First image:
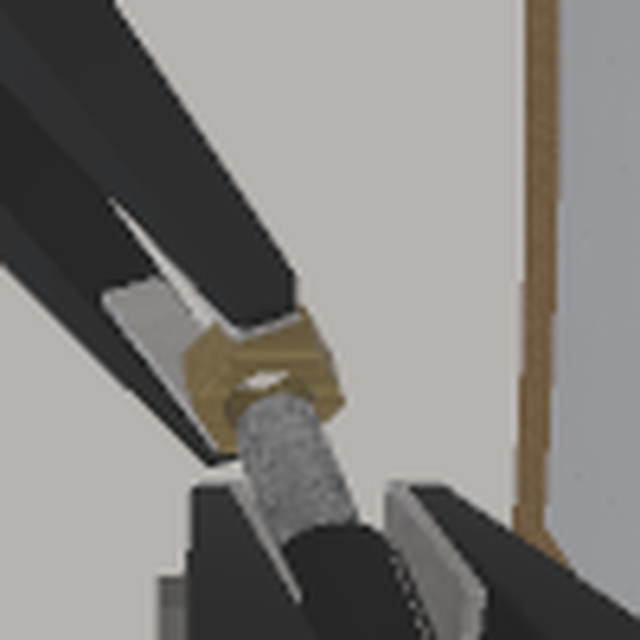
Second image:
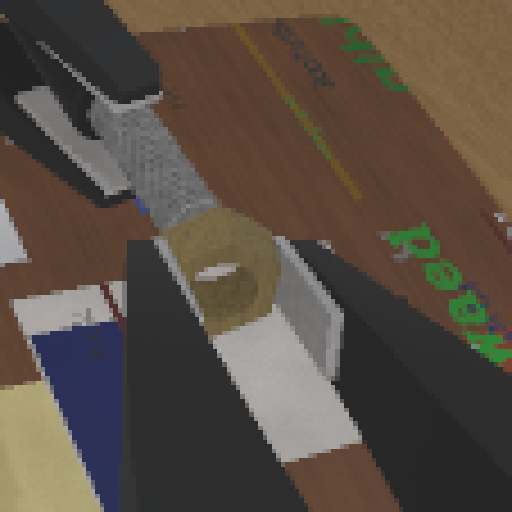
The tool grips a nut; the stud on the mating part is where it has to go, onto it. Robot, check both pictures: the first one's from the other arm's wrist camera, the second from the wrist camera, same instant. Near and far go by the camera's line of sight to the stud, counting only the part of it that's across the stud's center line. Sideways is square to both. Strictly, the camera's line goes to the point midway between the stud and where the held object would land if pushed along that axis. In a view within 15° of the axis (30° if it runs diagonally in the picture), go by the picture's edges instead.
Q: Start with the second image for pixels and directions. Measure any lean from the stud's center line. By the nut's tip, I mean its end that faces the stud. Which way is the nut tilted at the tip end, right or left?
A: Right
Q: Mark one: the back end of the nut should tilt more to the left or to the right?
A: right
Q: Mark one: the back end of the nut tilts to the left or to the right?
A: left
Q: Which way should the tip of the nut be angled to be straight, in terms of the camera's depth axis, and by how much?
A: Toward the camera, 11°
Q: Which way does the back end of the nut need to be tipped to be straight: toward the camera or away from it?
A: The back end needs to be tipped away from the camera.
